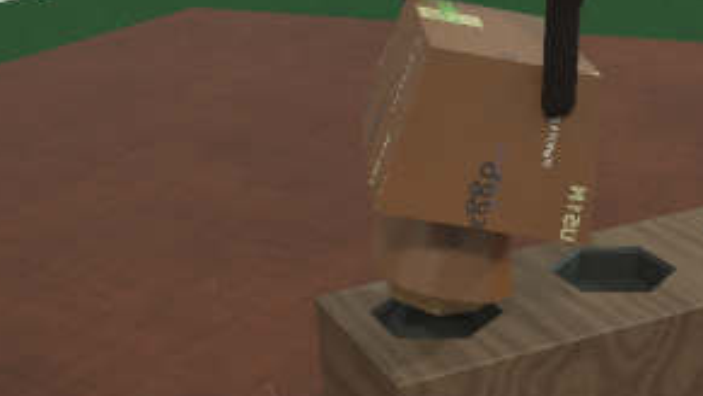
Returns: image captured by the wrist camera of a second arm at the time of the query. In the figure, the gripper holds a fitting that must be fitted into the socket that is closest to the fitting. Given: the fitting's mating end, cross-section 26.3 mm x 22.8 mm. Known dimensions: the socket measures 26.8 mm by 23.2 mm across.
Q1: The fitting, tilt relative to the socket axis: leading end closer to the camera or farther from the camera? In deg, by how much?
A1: 0 degrees
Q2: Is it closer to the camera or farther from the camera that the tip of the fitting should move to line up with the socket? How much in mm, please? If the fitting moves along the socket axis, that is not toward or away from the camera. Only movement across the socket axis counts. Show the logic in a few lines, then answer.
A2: Leading end at (432, 293), socket at (436, 311)
Gap along the axis ≈ 5.7 mm
Pushed straight in, it lands at (433, 317)
Its miss has a component of 5.7 px closer to the camera
Scale that way ≈ 2.07 px/mm
Offset = 5.7 / 2.07 = 2.8 mm
=> farther, 2.8 mm
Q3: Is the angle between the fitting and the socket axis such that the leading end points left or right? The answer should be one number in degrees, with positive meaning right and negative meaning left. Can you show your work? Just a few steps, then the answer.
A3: Leading end at (432, 293)
50 mm back along its center line: (489, 62)
If it were straight, that would be at (424, 57)
The difference has a component of 65.5 px right
At about 5.26 px/mm, that's 65.5 / 5.26 = 12.5 mm
Its back end leans asin(12.5 / 50) = 14° that way, so its leading end points left
=> -14
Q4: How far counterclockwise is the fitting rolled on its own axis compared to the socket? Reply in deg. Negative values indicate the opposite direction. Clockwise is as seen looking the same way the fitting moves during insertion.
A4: -20
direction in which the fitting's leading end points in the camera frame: [-0.18, 0.87, 0.45]
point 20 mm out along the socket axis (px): (432, 225)
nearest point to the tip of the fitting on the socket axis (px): (435, 287)
